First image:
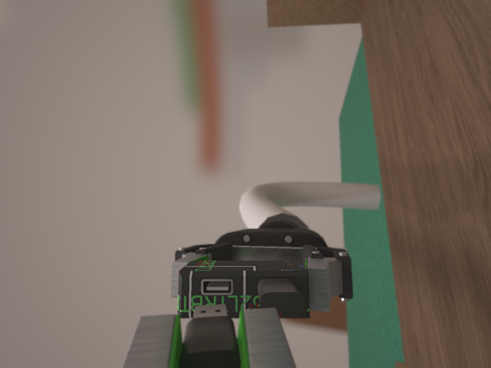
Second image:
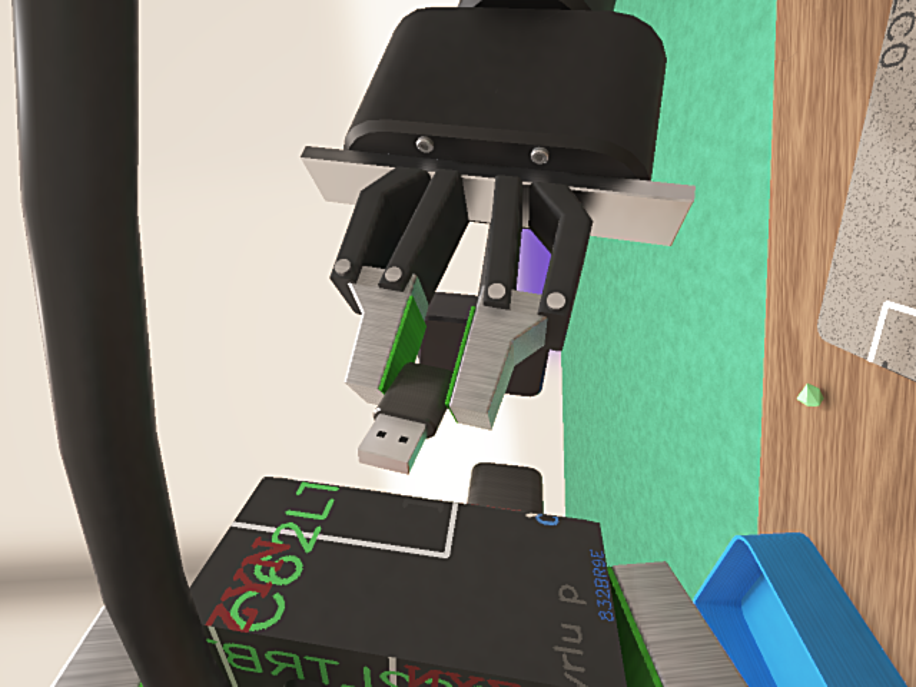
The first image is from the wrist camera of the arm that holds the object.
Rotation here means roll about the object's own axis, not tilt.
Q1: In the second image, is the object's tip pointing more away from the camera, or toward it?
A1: toward
